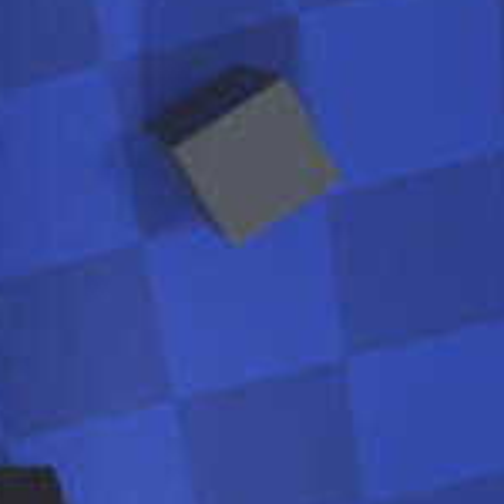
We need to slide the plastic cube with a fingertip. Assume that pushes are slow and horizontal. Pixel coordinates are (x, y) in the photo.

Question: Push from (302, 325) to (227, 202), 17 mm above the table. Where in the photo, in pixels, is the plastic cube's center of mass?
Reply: (235, 151)

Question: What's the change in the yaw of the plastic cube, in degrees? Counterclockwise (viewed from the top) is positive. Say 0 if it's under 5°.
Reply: -35
